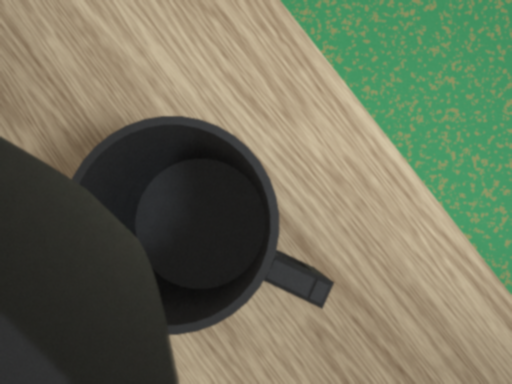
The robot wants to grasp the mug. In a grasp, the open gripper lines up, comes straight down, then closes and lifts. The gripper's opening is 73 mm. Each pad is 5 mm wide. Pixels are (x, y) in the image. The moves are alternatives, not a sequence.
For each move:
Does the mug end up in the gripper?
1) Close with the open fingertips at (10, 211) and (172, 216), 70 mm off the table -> Yes
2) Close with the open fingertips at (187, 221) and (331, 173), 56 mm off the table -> Yes
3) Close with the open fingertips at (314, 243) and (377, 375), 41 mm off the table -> No
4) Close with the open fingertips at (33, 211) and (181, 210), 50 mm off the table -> Yes
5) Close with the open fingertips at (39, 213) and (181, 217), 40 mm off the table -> Yes
